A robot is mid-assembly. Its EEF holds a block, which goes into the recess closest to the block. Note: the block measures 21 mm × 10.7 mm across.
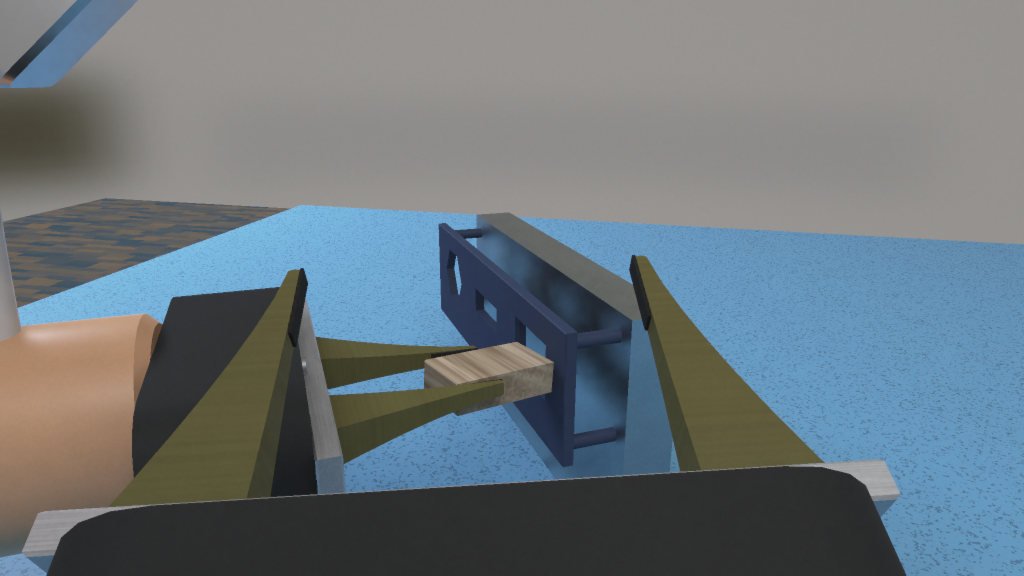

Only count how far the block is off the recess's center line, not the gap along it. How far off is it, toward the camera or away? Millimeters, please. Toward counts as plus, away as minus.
+13.1 mm
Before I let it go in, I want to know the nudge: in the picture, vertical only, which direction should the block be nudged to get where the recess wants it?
Up
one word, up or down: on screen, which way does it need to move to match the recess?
up
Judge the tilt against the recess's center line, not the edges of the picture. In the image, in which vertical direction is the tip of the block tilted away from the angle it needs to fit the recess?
Up
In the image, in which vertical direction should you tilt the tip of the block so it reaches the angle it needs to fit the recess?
Down
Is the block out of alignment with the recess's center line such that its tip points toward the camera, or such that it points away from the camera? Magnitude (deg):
away, 16°
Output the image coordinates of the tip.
(534, 365)
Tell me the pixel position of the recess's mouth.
(529, 356)
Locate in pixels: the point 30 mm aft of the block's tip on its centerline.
(459, 382)
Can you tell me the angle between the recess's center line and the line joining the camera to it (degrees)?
71°
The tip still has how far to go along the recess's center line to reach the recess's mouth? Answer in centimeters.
0.32 cm
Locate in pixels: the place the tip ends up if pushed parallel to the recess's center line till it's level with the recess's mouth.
(543, 364)
